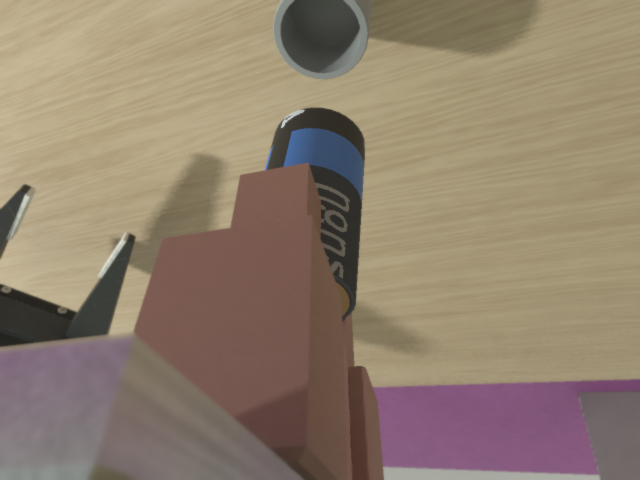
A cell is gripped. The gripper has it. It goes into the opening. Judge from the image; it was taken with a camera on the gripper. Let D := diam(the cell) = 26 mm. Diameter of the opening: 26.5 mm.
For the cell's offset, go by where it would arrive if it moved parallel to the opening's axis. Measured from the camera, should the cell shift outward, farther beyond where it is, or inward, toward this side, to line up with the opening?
Inward
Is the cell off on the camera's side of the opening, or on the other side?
the other side
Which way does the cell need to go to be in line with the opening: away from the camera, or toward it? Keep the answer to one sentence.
It needs to go toward the camera.
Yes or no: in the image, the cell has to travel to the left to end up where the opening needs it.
Yes
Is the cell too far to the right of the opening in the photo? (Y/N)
Y
